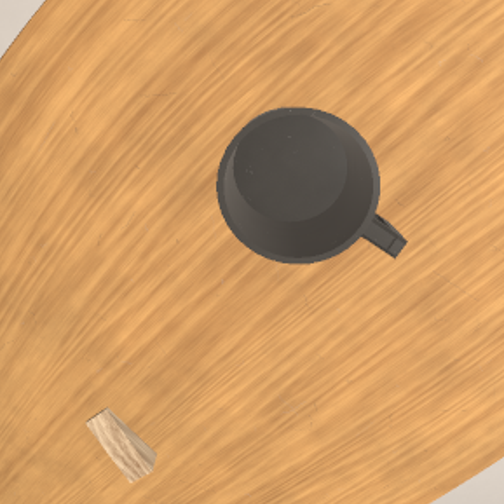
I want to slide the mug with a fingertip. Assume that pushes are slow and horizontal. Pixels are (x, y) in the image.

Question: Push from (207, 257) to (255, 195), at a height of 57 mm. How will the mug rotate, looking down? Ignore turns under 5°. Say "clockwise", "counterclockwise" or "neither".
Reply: clockwise
